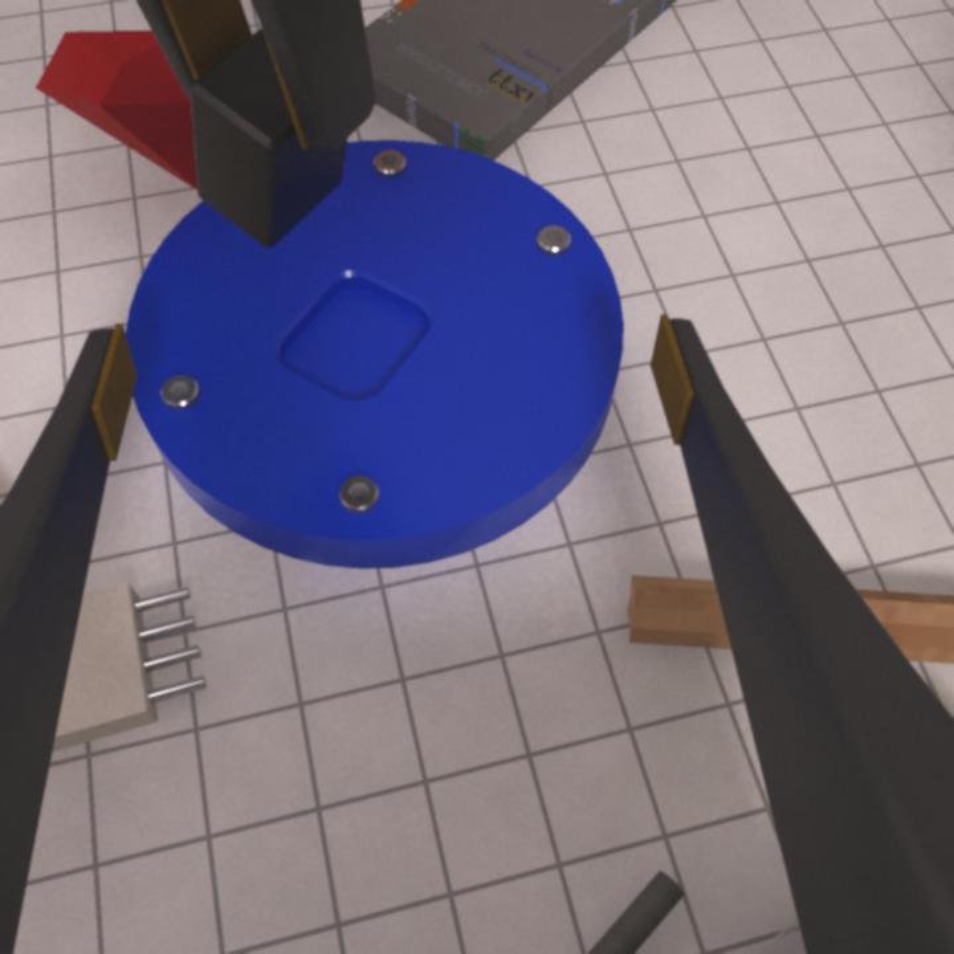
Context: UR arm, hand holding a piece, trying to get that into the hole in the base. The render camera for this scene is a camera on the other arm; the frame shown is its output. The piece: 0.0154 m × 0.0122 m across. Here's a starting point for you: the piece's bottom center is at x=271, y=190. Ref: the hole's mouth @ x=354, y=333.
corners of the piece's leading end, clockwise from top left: x=203, y=197, x=273, y=135, x=336, y=182, x=268, y=246
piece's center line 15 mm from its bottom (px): x=274, y=110
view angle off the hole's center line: 38 deg
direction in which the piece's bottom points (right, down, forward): [-0.21, 0.35, 0.91]
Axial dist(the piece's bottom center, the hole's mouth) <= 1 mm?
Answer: no
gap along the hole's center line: 43 mm
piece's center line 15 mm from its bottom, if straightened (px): x=249, y=96
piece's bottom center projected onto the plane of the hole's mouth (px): x=314, y=378
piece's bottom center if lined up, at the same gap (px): x=323, y=138
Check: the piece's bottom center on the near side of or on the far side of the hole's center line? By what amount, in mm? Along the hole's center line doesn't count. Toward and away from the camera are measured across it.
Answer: 8 mm to the near side
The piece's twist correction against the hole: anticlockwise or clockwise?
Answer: The twist correction is anticlockwise.
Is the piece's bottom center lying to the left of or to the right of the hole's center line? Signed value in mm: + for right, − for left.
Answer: -8
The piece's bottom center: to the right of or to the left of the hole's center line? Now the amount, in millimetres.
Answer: 8 mm left
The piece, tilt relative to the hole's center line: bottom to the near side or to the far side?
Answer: far side
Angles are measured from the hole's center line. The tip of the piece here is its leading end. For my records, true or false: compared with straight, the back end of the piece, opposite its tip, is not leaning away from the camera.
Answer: True
